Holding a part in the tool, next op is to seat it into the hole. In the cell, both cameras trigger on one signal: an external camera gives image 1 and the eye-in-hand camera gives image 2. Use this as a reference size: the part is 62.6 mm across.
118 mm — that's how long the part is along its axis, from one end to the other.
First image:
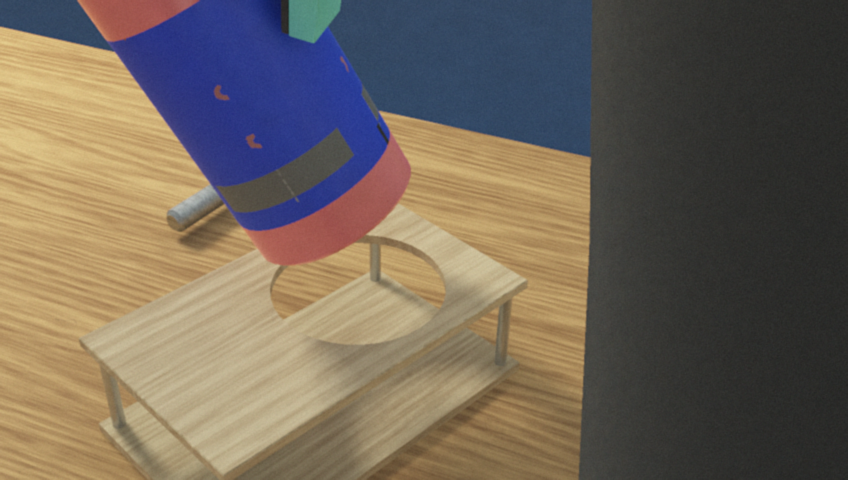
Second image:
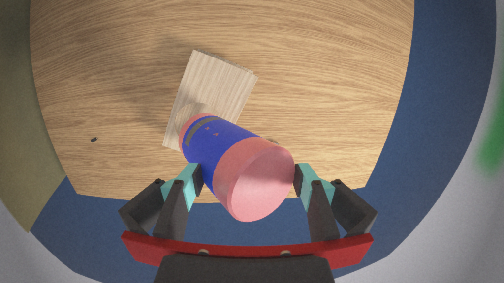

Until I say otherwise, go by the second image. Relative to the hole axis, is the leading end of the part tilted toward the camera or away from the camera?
away
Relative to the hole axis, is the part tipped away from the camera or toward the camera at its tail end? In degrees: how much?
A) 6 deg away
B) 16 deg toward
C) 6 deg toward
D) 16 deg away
B
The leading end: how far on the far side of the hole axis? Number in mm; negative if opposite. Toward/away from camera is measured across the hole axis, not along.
0.1
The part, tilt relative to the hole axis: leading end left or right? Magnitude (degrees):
left, 24 deg
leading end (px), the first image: (337, 211)
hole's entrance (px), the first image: (358, 285)
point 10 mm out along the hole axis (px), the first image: (358, 264)
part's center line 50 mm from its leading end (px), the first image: (263, 98)
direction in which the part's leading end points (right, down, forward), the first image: [0.46, 0.75, 0.47]
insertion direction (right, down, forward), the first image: [-0.02, 0.81, 0.58]
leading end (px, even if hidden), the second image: (203, 138)
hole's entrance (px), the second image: (198, 125)
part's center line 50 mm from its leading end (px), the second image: (222, 153)
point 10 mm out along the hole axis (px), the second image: (197, 129)
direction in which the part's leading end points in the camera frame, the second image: [-0.59, -0.32, 0.75]
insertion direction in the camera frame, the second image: [-0.13, -0.50, 0.86]
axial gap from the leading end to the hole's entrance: 29.6 mm
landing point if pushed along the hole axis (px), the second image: (205, 127)
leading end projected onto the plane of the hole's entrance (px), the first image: (340, 275)
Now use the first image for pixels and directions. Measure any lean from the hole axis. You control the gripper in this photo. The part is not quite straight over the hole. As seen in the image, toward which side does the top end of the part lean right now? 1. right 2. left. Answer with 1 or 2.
2
